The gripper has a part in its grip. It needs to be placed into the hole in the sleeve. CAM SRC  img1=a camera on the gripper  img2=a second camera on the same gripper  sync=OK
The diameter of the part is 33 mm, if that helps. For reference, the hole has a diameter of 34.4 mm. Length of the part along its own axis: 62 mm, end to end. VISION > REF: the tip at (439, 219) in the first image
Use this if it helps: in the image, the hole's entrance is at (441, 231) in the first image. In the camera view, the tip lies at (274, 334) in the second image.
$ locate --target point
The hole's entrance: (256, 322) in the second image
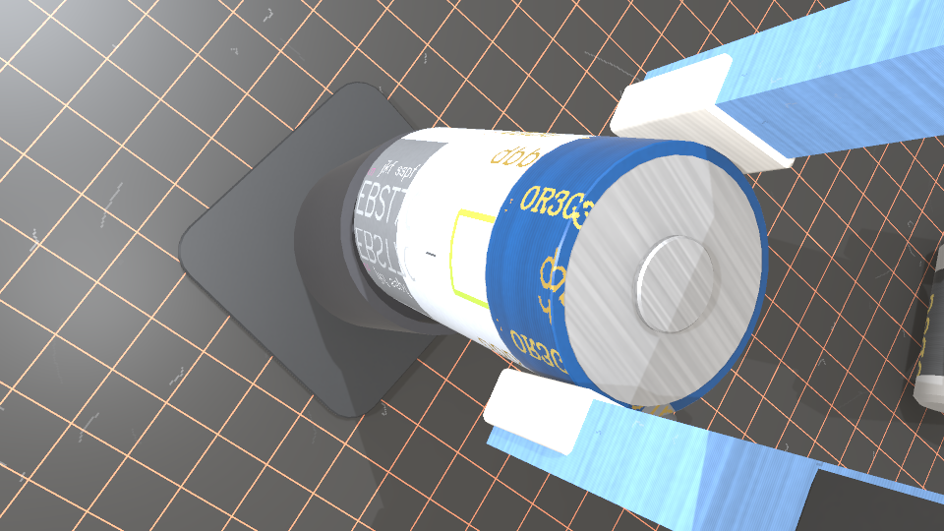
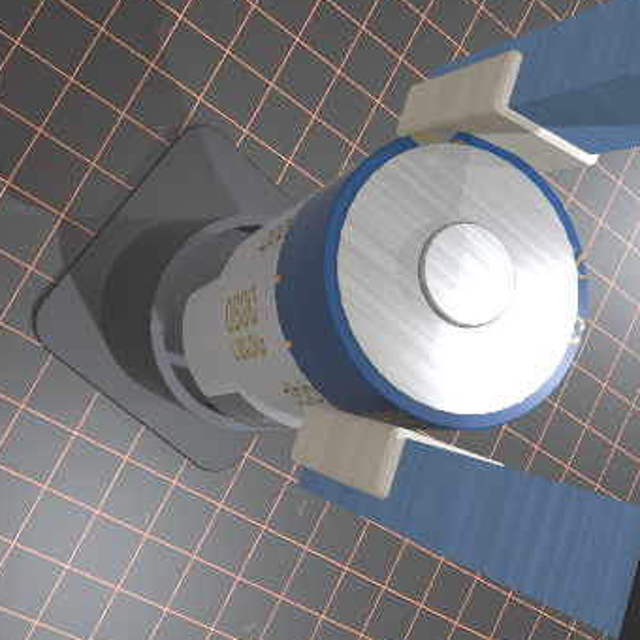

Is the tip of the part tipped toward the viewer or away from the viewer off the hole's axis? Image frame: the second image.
away

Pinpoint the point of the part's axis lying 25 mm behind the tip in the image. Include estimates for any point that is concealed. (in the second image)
(331, 316)

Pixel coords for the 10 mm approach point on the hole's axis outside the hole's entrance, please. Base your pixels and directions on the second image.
(280, 327)

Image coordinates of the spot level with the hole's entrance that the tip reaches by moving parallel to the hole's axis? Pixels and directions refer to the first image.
(432, 220)

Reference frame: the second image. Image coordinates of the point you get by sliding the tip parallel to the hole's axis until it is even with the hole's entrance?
(266, 332)

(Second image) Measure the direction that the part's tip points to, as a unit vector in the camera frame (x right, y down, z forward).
[-0.32, 0.16, 0.93]

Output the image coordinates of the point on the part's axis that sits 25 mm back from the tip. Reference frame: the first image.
(510, 239)

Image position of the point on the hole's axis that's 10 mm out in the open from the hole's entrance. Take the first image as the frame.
(463, 227)

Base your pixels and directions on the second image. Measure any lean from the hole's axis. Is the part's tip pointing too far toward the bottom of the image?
Yes

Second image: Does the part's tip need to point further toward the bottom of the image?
No

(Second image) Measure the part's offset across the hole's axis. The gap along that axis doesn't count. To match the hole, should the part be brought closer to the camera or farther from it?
Closer

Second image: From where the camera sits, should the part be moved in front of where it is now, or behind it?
in front

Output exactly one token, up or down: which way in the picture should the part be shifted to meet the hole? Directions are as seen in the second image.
up

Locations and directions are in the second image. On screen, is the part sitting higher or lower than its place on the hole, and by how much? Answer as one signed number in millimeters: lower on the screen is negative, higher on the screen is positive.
-1.3 mm
